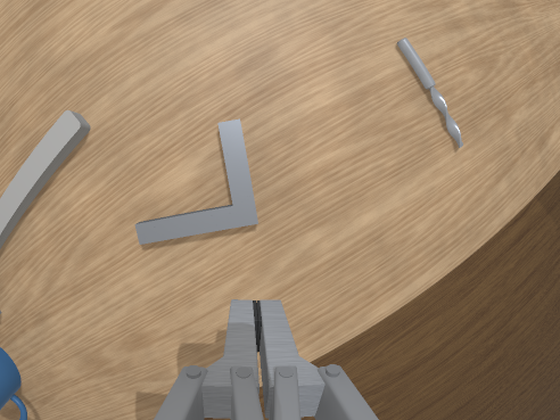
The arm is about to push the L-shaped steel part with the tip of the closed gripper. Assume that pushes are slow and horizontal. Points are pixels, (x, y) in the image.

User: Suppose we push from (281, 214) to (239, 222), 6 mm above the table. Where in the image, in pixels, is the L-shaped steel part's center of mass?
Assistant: (211, 198)

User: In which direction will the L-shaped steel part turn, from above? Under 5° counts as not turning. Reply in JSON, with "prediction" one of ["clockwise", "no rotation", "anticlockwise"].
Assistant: {"prediction": "clockwise"}
